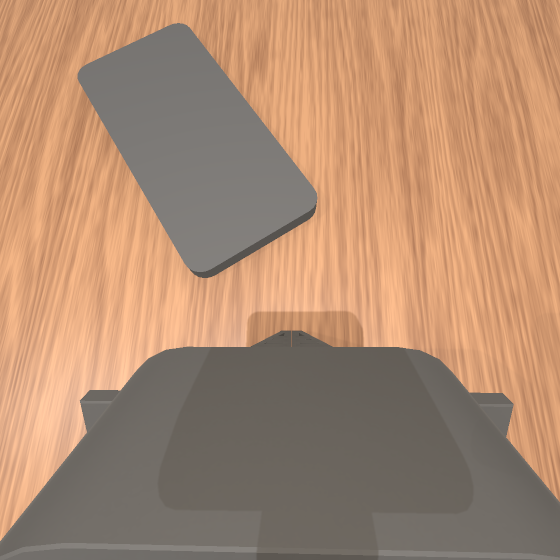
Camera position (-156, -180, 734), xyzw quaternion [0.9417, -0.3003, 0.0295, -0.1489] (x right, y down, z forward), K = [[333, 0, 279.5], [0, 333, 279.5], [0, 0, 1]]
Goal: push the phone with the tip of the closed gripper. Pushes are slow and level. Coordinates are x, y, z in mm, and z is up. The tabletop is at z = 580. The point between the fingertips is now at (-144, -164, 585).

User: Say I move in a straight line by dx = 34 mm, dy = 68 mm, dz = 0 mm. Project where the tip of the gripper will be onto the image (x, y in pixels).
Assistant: (268, 190)

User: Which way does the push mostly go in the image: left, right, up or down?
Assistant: up

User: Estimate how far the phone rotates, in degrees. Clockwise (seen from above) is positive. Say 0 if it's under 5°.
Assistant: -9
